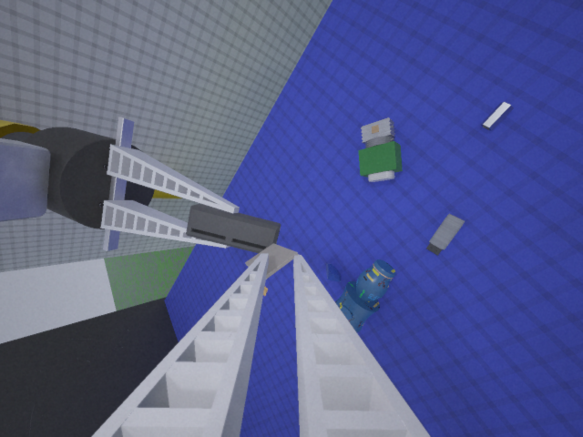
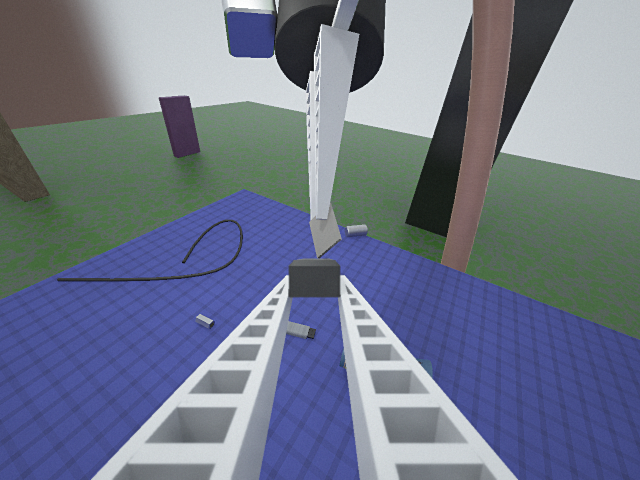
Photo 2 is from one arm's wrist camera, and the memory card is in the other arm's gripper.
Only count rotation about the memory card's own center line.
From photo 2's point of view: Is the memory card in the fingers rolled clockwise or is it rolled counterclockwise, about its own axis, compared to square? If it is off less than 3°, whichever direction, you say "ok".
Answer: clockwise
